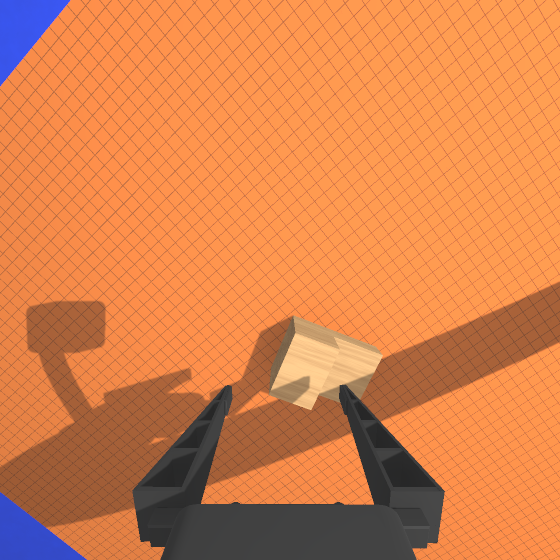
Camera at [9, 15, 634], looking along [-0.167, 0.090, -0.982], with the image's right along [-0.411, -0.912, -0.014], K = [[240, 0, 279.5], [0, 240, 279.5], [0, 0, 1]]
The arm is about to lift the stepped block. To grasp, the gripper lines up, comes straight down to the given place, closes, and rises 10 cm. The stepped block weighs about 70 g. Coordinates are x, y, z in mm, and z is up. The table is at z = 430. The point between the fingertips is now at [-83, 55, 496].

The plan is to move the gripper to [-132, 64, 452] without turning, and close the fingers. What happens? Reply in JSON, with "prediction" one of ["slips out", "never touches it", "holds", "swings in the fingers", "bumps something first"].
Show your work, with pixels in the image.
Open fingertips: [258, 409] and [338, 408]
Their height above the table: 22 mm
Way in: clear.
Between the pads: nothing. They close 6 mm short of it.
Answer: {"prediction": "never touches it"}
